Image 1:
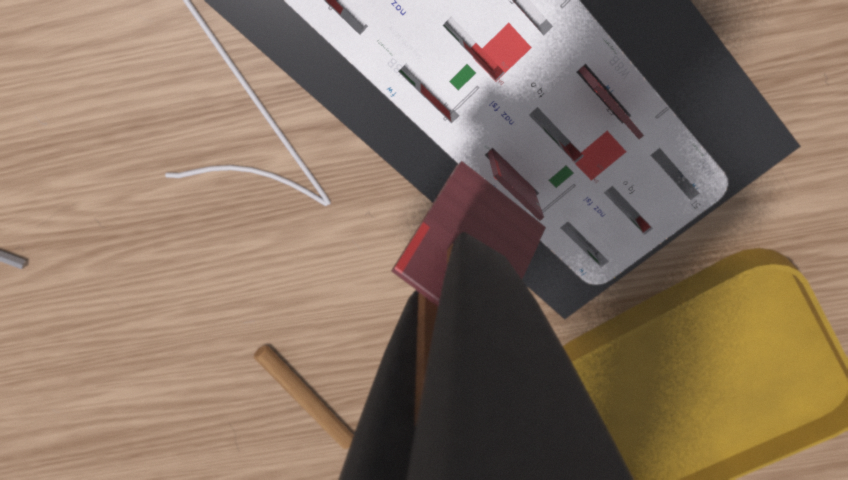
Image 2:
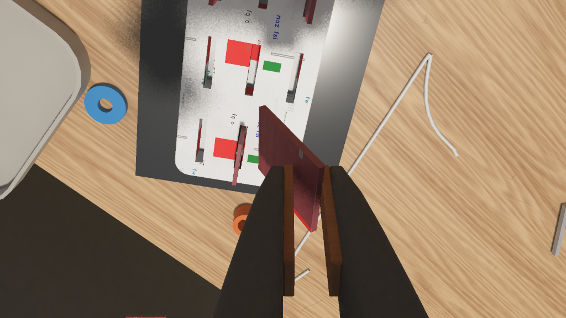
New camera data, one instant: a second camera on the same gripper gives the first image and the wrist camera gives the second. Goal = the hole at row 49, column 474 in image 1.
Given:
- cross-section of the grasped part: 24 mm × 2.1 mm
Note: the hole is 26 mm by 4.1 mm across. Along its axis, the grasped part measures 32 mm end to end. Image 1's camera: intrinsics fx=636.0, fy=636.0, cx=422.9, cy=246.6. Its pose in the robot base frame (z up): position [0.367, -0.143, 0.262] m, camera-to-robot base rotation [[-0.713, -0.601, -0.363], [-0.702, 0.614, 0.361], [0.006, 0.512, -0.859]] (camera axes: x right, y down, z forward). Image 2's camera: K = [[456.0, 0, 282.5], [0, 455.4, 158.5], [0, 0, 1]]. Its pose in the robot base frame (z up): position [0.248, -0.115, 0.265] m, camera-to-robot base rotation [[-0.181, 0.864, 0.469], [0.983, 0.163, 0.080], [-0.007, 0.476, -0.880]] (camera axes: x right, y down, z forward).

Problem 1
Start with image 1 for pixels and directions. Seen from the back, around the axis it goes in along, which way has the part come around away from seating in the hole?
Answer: Counterclockwise
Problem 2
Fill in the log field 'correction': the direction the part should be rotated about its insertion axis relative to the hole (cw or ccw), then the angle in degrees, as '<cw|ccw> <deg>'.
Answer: cw 11
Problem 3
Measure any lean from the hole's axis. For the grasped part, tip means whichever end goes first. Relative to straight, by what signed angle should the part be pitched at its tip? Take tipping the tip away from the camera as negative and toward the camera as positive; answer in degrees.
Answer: -12°
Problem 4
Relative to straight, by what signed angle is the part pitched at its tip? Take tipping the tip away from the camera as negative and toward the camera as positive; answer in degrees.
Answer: +12°
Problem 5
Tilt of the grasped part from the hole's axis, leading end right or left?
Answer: right
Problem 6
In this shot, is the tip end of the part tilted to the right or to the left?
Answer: It's tilted to the right.
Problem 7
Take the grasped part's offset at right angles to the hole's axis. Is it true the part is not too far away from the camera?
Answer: No
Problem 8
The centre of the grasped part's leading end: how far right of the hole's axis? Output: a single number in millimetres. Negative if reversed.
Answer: -3.2
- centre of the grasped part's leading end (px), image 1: [502, 195]
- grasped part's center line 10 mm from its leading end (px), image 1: [485, 227]
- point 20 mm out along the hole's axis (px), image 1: [479, 65]
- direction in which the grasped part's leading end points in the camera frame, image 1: [0.43, -0.71, 0.56]
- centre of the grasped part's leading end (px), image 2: [261, 138]
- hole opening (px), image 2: [252, 70]
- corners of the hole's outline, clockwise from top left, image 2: [252, 44], [260, 45], [252, 96], [244, 94]
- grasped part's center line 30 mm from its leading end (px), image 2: [313, 196]
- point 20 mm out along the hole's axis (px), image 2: [249, 84]
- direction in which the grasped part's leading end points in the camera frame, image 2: [-0.50, -0.56, 0.66]
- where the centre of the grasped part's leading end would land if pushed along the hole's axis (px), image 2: [270, 59]
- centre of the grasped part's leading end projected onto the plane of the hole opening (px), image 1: [472, 81]
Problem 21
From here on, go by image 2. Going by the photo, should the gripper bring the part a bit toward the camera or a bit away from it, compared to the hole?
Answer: A bit away from the camera, 7.4 mm.
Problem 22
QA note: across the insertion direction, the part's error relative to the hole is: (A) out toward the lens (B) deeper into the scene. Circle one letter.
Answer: A
